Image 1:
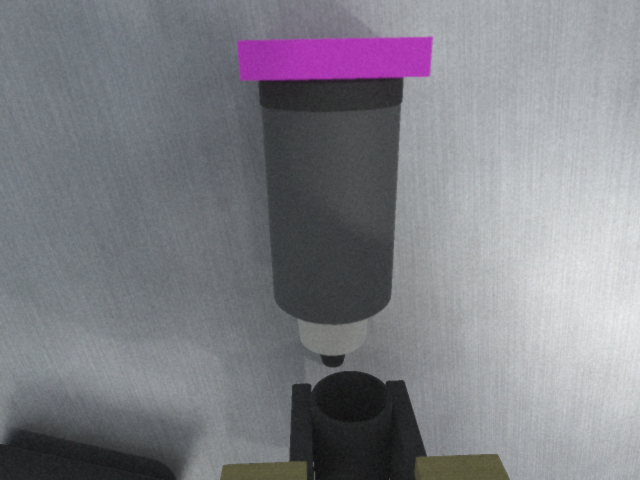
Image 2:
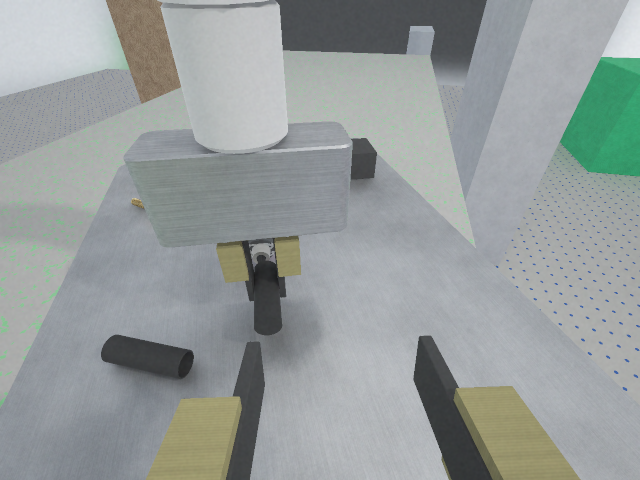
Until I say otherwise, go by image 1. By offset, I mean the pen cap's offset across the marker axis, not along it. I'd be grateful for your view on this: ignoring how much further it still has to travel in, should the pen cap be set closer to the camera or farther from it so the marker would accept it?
farther

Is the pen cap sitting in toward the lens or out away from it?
in

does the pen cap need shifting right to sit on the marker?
no

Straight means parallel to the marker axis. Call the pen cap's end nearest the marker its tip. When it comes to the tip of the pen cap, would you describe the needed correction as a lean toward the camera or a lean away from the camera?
Toward

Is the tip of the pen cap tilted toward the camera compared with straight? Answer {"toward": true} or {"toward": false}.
{"toward": false}
